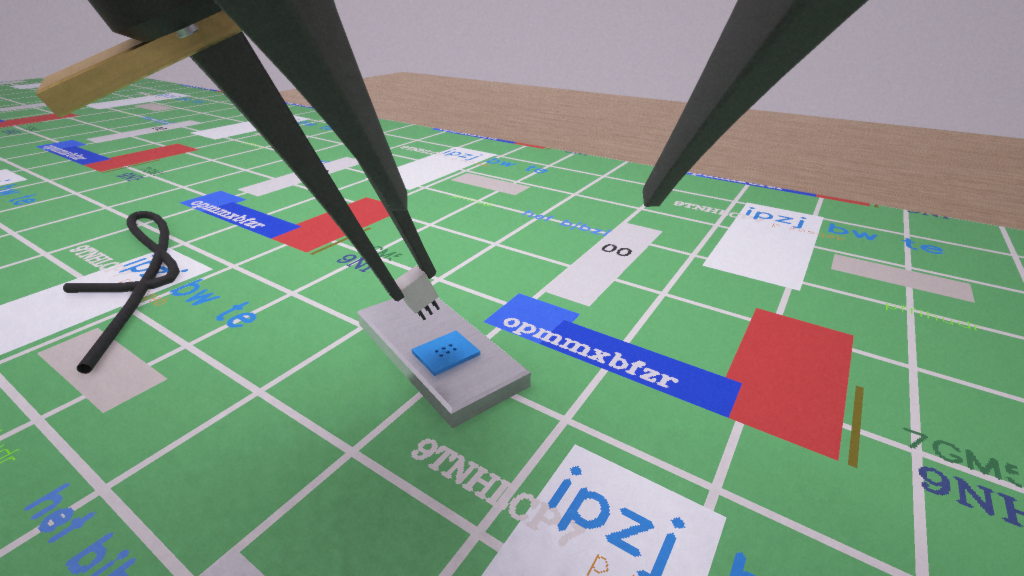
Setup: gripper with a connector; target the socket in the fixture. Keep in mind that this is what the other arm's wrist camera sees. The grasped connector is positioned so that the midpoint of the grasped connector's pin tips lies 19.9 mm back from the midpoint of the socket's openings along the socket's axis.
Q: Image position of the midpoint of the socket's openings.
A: x=445, y=350
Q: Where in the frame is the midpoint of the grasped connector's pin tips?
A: x=429, y=311
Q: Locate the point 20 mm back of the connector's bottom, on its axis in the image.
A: x=408, y=277
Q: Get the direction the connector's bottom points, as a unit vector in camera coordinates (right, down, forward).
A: [0.29, 0.70, 0.66]
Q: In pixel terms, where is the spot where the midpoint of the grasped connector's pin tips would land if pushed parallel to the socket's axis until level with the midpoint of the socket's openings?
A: x=433, y=350
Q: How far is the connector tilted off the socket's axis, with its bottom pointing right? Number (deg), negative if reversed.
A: 18.9
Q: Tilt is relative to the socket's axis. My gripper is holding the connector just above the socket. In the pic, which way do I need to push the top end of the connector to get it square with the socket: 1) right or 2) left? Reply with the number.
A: 1
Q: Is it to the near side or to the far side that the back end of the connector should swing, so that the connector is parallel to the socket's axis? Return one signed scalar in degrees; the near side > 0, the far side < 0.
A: -9.5
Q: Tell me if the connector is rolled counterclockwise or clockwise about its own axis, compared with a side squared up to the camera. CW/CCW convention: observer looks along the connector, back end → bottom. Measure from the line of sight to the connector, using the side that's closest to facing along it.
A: counterclockwise
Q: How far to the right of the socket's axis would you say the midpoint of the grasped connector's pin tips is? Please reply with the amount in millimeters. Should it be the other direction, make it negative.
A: -5.4
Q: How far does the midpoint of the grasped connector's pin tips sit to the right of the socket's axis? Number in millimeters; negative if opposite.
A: -5.4
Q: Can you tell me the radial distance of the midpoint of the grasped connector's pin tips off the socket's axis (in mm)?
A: 5.5 mm
